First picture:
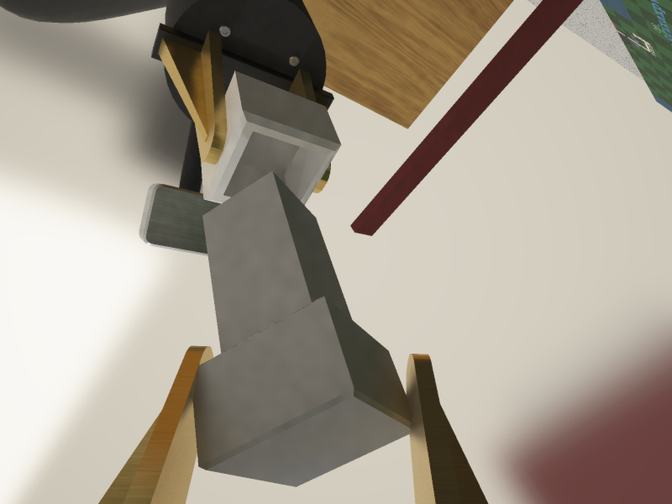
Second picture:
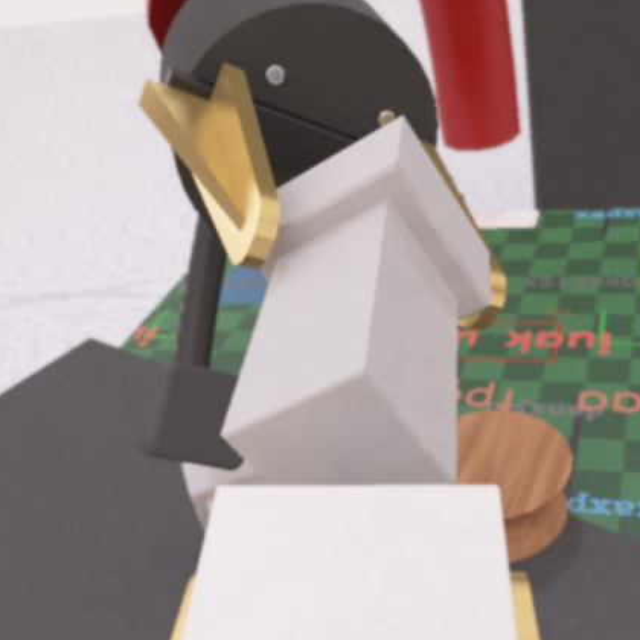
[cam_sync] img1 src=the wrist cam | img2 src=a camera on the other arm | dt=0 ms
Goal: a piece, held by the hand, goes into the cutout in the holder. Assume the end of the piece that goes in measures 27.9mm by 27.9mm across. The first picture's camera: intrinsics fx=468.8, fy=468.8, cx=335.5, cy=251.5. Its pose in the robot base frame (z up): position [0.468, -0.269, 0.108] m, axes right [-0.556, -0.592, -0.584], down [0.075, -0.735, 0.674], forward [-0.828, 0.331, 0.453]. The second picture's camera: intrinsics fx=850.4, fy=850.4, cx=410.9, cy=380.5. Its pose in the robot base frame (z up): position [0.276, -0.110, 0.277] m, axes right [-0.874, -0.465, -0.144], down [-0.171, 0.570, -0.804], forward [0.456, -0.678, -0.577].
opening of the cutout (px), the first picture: (275, 175)
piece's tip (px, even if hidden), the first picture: (261, 215)
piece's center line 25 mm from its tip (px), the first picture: (275, 270)
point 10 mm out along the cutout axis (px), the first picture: (279, 193)
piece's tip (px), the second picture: (340, 461)
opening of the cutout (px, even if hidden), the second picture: (368, 568)
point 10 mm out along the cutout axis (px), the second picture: (370, 519)
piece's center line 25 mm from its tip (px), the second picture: (354, 367)
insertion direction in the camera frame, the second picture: [0.01, 0.63, -0.78]
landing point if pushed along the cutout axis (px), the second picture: (333, 542)
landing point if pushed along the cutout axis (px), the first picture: (255, 184)
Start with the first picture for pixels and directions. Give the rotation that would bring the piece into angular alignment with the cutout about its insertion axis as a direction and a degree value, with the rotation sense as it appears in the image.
anticlockwise 32 deg
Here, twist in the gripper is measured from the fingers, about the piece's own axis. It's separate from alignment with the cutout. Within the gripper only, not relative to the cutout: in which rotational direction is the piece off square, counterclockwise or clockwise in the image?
Counterclockwise
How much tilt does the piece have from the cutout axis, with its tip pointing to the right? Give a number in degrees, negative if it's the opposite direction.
-2
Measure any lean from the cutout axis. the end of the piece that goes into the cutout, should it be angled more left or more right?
right
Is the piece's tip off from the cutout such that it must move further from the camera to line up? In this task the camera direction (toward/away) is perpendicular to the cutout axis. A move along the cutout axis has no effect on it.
no
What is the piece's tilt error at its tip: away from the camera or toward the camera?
The tip is off by 2° toward the camera.
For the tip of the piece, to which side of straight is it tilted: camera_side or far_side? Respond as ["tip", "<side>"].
["tip", "camera_side"]
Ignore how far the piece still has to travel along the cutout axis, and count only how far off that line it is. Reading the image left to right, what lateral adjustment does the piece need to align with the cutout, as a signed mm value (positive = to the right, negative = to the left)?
+7 mm
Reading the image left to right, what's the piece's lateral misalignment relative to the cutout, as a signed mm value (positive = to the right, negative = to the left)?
-7 mm
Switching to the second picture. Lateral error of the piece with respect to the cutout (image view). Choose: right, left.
Left
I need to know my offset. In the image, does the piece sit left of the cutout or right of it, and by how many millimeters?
Left of it, 6 mm
